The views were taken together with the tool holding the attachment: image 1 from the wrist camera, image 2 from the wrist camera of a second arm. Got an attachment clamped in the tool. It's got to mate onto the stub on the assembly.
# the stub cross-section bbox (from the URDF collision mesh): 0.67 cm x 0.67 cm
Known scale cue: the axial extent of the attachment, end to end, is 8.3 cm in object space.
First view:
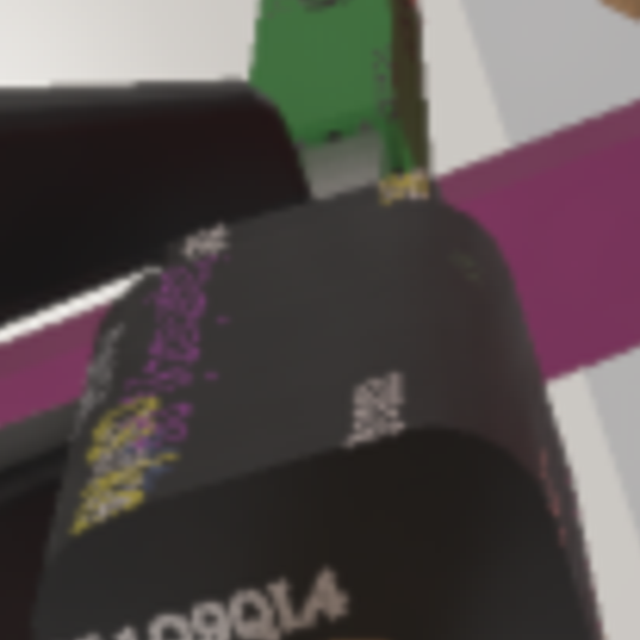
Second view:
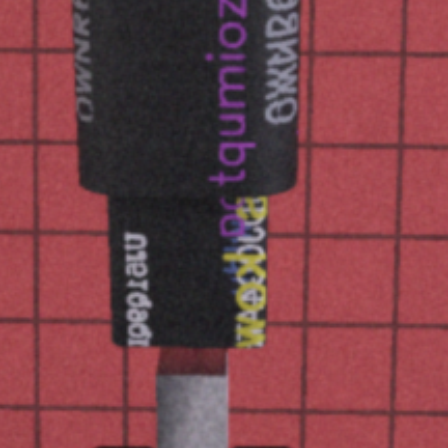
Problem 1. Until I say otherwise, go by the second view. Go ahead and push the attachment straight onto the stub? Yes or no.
Yes. It's lined up and straight, so slide it straight on.
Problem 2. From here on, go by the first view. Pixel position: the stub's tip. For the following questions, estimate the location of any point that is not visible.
(336, 315)
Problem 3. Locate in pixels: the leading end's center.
(335, 339)
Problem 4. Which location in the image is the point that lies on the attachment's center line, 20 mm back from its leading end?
(335, 463)
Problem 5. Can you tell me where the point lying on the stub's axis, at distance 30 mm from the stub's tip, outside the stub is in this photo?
(331, 505)
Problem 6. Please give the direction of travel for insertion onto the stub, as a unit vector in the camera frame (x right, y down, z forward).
[0.00, -0.20, 0.98]
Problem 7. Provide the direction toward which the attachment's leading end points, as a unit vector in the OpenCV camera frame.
[0.00, -0.19, 0.98]
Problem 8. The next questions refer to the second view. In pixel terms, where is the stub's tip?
(192, 359)
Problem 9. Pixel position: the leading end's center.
(192, 317)
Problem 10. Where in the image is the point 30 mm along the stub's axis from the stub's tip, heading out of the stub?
(190, 56)
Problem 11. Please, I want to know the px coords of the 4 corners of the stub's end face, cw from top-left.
(160, 344), (227, 345), (226, 376), (155, 375)
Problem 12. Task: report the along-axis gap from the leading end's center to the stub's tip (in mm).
4.5
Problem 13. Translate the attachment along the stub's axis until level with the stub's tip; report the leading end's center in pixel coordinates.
(192, 359)
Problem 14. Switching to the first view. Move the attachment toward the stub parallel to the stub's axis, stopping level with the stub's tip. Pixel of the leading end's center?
(336, 314)
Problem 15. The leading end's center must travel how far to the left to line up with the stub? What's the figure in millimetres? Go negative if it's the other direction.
0.0
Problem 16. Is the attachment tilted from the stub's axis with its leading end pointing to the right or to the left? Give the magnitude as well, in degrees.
0°
